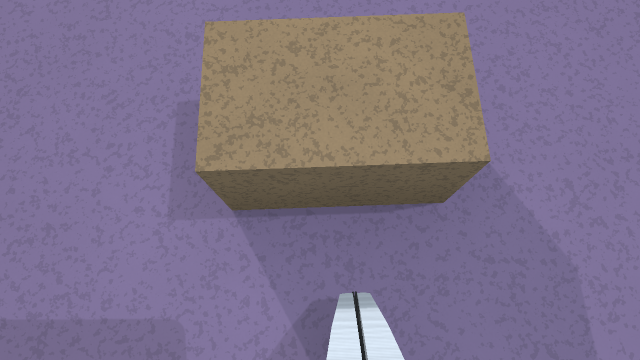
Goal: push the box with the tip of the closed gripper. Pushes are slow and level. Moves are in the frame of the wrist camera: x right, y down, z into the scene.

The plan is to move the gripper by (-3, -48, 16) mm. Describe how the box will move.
It slides along with almost no turn.
